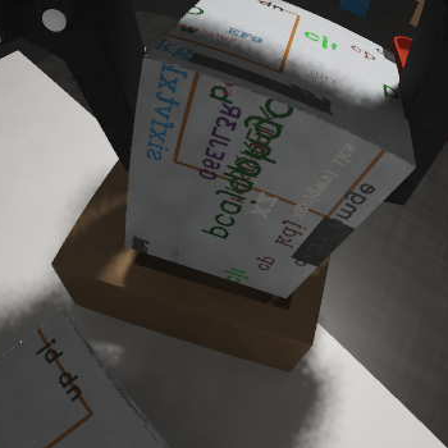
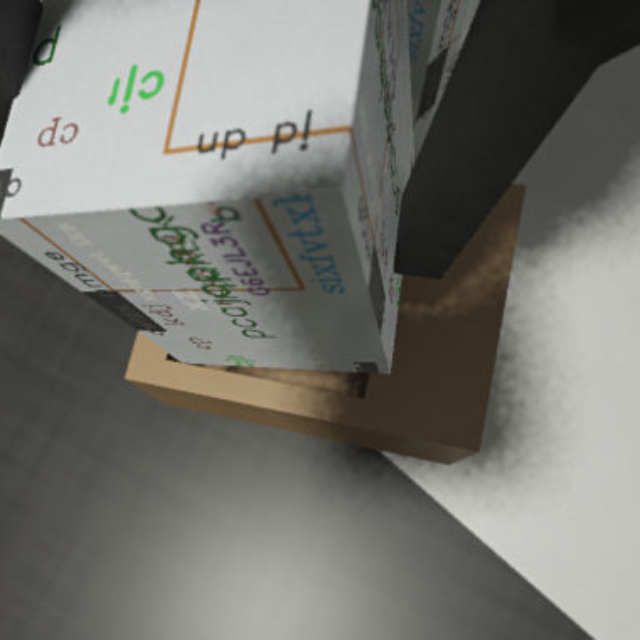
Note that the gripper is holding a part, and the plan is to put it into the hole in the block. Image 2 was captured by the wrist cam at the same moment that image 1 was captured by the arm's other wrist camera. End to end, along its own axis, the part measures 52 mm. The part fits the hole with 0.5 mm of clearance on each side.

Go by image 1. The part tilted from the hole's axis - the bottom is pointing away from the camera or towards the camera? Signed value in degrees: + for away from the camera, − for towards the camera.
2
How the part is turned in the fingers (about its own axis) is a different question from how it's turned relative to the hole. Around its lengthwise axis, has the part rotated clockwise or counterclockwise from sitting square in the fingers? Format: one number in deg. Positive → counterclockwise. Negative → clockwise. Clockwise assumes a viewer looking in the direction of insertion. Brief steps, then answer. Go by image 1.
Across its bottom, its midline runs from (152, 184) to (295, 233)
Square in the fingers, that would run from (152, 184) to (295, 233)
So it's rolled about 0°
Final answer: 0
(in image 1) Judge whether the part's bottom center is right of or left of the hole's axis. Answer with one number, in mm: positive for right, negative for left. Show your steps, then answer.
Bottom at (225, 208), hole at (232, 224)
Gap along the axis ≈ 6.6 mm
Pushed straight in, it lands at (223, 223)
Its miss has a component of 9.1 px left
Scale that way ≈ 3.47 px/mm
Offset = 9.1 / 3.47 = 2.6 mm
Final answer: -2.6
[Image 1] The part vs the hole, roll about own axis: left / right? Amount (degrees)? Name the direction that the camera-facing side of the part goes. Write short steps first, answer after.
Across its bottom, its midline runs from (152, 184) to (295, 233)
Matched to the hole, that would run from (155, 180) to (294, 238)
So it's rolled about 5° right
Final answer: right, 5°
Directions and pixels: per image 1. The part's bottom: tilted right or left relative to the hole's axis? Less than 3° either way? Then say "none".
left
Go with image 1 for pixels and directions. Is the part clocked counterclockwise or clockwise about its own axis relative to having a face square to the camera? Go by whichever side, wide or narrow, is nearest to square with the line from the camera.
counterclockwise
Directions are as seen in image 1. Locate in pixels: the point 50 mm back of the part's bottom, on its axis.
(299, 53)
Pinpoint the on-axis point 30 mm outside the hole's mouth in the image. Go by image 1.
(245, 144)
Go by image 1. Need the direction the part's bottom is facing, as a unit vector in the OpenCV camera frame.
[-0.34, 0.37, 0.86]
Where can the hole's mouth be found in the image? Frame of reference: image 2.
(284, 283)
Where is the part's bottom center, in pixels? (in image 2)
(294, 268)
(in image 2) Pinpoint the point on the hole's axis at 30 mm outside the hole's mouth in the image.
(266, 197)
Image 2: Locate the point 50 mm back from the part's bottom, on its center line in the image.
(179, 44)
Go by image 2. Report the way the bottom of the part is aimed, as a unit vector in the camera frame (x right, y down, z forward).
[0.35, 0.22, 0.91]
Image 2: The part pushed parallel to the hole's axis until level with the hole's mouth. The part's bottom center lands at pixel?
(296, 283)
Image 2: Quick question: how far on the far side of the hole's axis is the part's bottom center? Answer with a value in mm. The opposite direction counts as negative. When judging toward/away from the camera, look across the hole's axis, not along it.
-0.5
